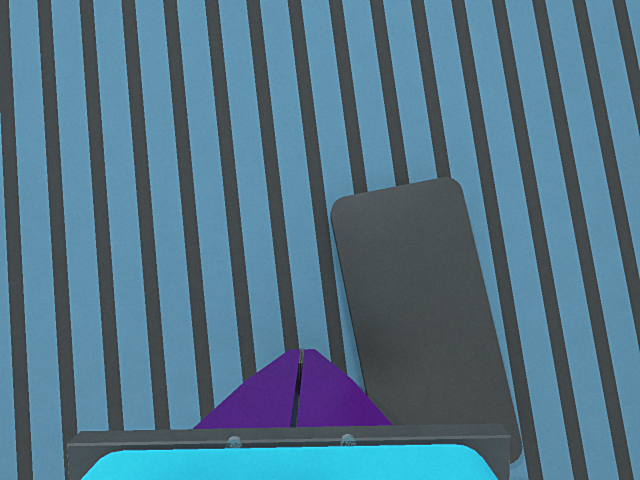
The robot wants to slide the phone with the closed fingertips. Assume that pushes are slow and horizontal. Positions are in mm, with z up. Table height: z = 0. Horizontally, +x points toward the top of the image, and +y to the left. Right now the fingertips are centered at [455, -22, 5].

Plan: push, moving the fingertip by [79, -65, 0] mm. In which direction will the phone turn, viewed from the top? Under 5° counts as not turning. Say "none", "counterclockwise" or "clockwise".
clockwise

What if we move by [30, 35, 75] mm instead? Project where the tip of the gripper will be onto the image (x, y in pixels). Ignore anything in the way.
[166, 350]
